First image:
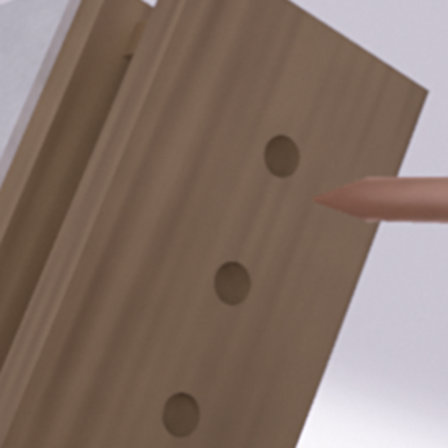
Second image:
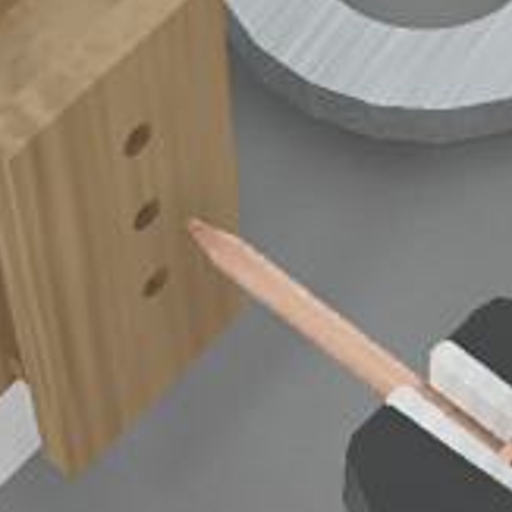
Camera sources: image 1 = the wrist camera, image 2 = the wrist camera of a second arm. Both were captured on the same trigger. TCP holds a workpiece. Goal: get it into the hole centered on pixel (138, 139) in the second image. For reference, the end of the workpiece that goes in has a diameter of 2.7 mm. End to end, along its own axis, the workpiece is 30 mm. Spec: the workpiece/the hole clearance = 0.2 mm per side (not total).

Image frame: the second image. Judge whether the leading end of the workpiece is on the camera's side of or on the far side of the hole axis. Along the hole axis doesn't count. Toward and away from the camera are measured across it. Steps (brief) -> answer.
The second image: leading end at (186, 220), hole at (138, 139)
The first image: leading end at (315, 199), hole at (281, 156)
Let g be the gap along the axis, d the offset away from the second image's camera, and s the offset downward in the second image
s ≈ 2.7 mm
In the second image it looks 6.3 mm out along the axis: 0.9 g + 0.43 d = 6.3
In the first image it looks 2.9 mm across the axis (down is positive): 0.99 d - 0.12 s = 2.9
Solving: g = 5.4 mm, d = 3.3 mm
=> Far side

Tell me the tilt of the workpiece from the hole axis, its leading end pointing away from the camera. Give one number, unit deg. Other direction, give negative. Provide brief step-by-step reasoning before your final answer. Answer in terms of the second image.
Leading end at (186, 220)
20 mm back along its center line: (399, 385)
If it were straight, that would be at (402, 375)
The difference has a component of 3.2 px away from the camera
At about 4.35 px/mm, that's 3.2 / 4.35 = 0.7 mm
Its back end leans asin(0.7 / 20) = 2° that way, so its leading end points towards the camera
=> -2

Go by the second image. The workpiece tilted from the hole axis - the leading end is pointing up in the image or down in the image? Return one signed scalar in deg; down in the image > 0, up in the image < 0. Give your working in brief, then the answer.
Leading end at (186, 220)
20 mm back along its center line: (399, 385)
If it were straight, that would be at (402, 375)
The difference has a component of 9.5 px down in the image
At about 14.46 px/mm, that's 9.5 / 14.46 = 0.7 mm
Its back end leans asin(0.7 / 20) = 2° that way, so its leading end points up in the image
=> -2

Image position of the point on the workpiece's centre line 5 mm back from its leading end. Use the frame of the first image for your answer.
(383, 199)

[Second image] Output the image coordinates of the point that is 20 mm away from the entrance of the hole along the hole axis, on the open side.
(352, 292)

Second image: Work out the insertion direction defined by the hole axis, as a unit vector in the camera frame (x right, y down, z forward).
[-0.75, -0.53, 0.40]

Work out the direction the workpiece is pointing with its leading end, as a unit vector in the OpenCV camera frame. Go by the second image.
[-0.74, -0.56, 0.37]

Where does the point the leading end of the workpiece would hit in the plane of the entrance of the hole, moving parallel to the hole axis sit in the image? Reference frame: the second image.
(132, 180)

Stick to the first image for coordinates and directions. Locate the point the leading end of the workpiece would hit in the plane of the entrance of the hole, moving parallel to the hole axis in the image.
(250, 201)
